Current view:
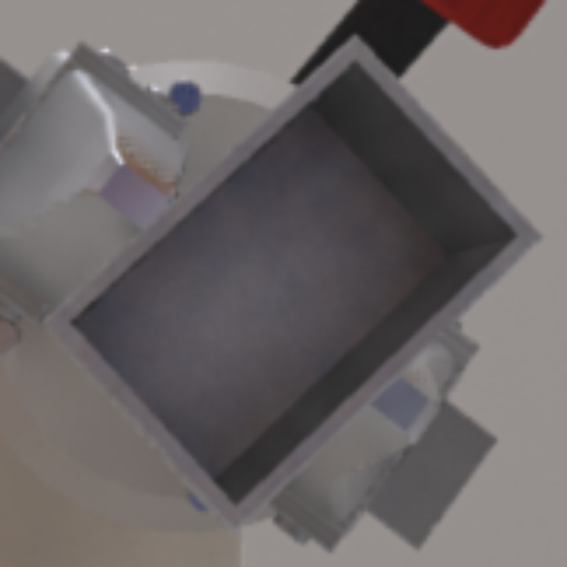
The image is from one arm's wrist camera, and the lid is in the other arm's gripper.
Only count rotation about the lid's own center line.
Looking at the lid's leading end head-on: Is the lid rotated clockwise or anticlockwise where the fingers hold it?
Clockwise
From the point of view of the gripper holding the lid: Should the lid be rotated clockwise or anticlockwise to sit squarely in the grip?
Clockwise
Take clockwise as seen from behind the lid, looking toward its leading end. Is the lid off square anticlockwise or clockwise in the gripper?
Anticlockwise
